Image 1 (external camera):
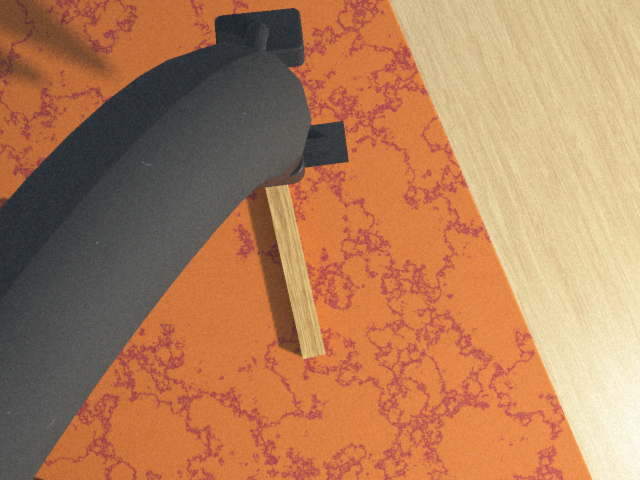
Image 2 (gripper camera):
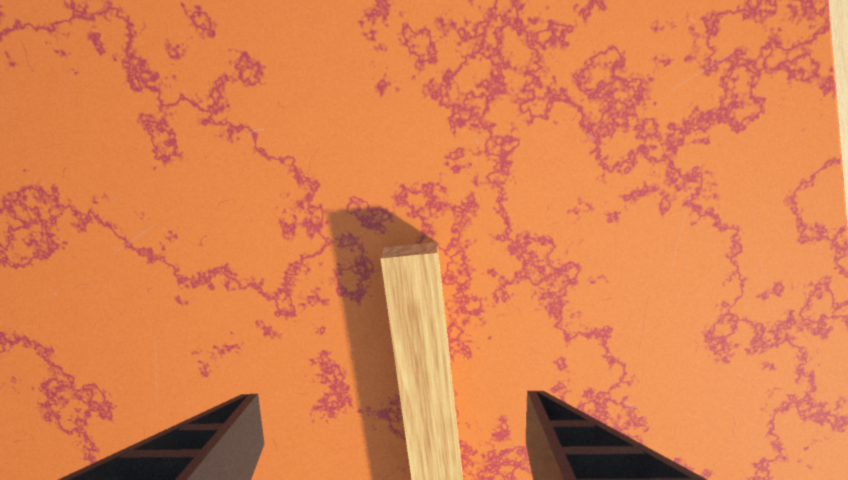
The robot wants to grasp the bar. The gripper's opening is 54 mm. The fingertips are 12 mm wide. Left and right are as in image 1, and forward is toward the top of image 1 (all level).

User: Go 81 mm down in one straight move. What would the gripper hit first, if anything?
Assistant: Nothing
